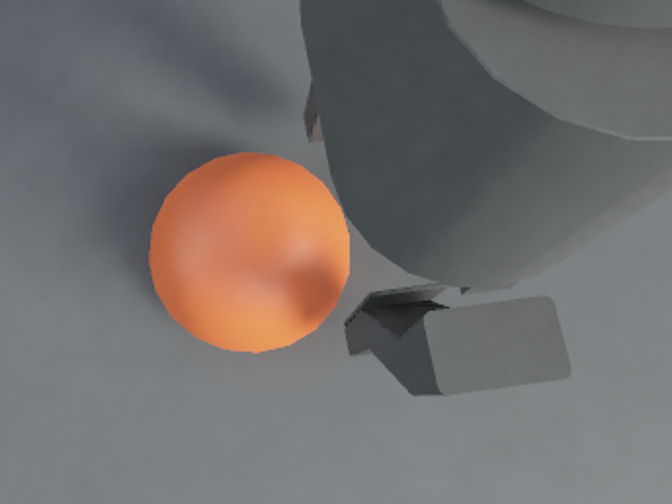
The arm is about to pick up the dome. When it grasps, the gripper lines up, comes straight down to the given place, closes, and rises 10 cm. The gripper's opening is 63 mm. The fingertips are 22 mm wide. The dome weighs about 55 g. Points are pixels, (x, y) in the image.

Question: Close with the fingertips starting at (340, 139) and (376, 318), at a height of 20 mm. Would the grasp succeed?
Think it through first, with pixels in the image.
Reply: Way in: clear.
The fingers overlap it by 6 mm from their tips.
They only catch its edge, so the first finger pushes it aside.
Answer: No.
